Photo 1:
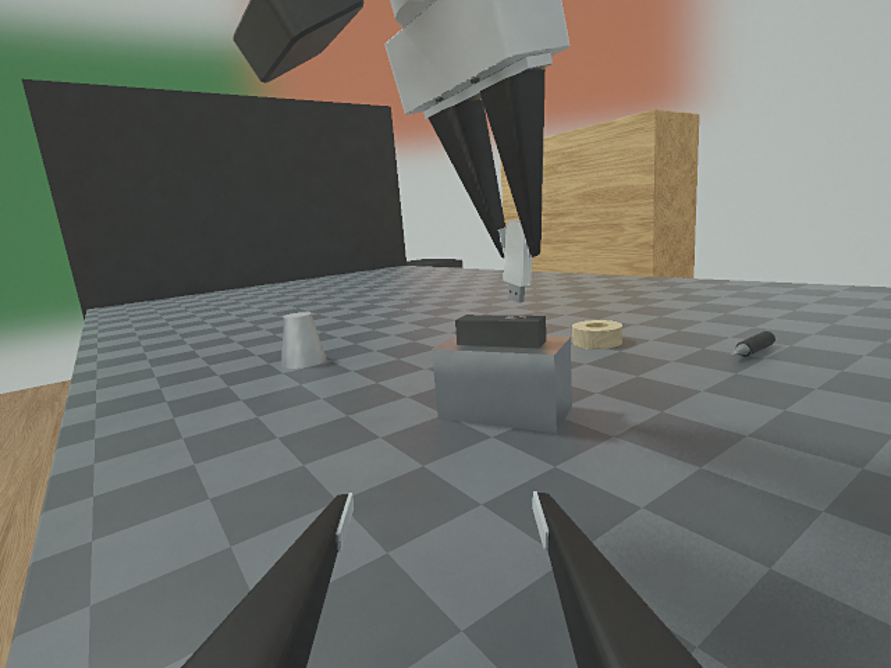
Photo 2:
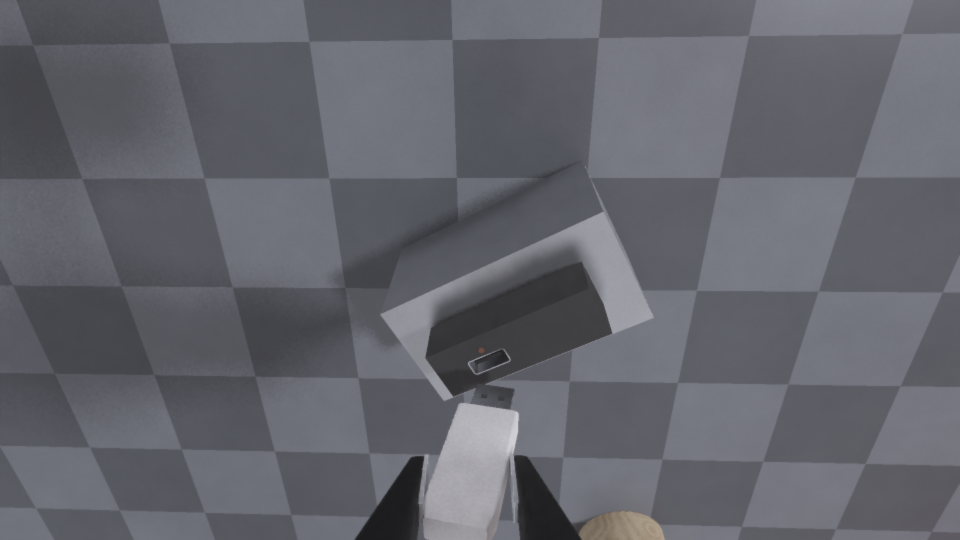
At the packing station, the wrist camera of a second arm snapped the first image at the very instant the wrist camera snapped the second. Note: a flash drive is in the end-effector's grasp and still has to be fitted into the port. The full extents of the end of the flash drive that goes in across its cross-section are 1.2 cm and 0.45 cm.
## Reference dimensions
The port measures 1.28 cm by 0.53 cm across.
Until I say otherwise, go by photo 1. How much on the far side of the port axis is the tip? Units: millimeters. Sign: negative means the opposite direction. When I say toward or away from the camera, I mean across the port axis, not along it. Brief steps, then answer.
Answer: Photo 1: tip at (515, 300), port at (515, 317)
Photo 2: tip at (496, 391), port at (489, 361)
Let g be the gap along the axis, d the offset away from photo 1's camera, and s the offset to the right in photo 1
s ≈ 0.4 mm
In photo 1 it looks 11.8 mm out along the axis: 0.98 g + 0.2 d = 11.8
In photo 2 it looks 2.4 mm across the axis (right is positive): 0.74 d - 0.67 s = 2.4
Solving: g = 11.3 mm, d = 3.6 mm
=> +3.6

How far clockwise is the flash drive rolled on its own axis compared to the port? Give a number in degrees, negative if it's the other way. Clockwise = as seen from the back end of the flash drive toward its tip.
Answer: +28

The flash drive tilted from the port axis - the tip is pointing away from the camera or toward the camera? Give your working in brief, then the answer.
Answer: If it were straight, the flash drive would be seen about 80° from end-on
It's seen about 72° from end-on
Its back end leans 80 - 72 = 8° toward the camera, so its tip points away from the camera
=> away

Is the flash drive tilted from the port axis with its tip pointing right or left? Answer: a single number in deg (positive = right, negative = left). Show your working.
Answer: Tip at (515, 300)
30 mm back along its center line: (518, 256)
If it were straight, that would be at (513, 255)
The difference has a component of 5.1 px right
At about 1.55 px/mm, that's 5.1 / 1.55 = 3.3 mm
Its back end leans asin(3.3 / 30) = 6° that way, so its tip points left
=> -6
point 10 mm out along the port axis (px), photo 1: (515, 303)
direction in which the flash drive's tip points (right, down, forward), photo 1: [-0.01, 0.93, 0.38]
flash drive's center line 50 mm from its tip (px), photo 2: (456, 527)
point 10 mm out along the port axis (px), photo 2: (488, 381)
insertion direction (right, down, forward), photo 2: [0.04, -0.48, 0.88]
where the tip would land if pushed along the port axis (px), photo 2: (496, 368)
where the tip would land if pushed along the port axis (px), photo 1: (516, 316)

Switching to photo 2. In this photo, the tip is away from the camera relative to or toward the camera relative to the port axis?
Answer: away

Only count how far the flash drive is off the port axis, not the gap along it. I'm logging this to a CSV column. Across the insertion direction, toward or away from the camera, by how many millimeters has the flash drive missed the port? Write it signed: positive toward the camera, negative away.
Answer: -2.7
